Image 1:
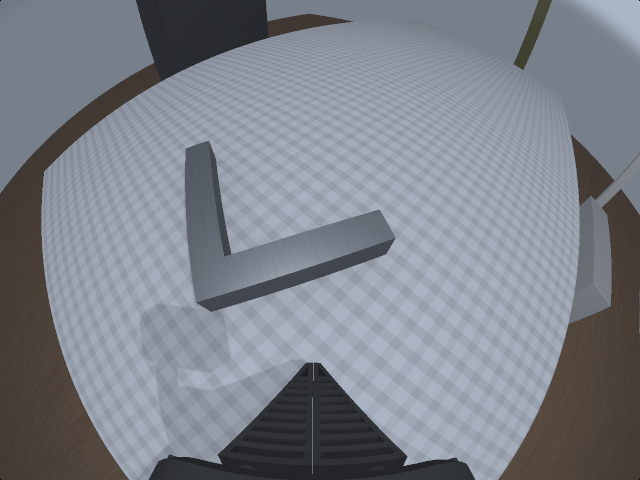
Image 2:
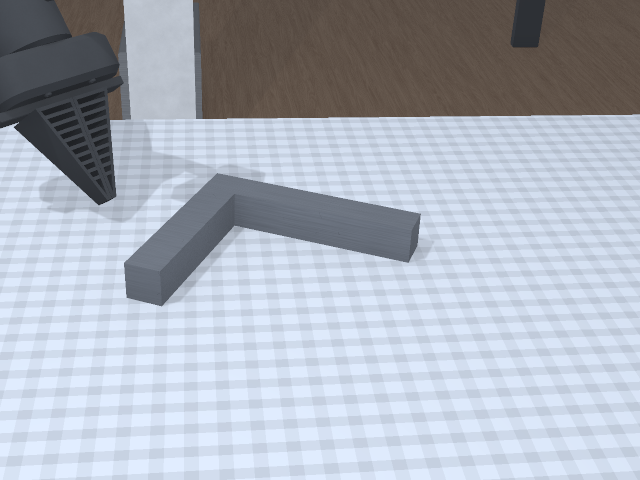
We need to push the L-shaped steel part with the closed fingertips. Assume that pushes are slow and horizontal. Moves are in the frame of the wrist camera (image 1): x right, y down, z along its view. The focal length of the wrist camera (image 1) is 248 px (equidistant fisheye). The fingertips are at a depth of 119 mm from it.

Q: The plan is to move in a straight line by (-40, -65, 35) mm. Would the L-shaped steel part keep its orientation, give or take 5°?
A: Yes.

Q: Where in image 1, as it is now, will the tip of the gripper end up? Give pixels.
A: (250, 247)

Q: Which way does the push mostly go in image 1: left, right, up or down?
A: up

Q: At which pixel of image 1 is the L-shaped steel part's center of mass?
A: (244, 228)

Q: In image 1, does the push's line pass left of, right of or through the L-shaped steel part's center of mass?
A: Through it

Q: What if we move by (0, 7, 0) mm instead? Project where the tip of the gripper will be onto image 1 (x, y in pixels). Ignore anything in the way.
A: (313, 382)

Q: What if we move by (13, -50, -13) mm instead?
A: (342, 284)
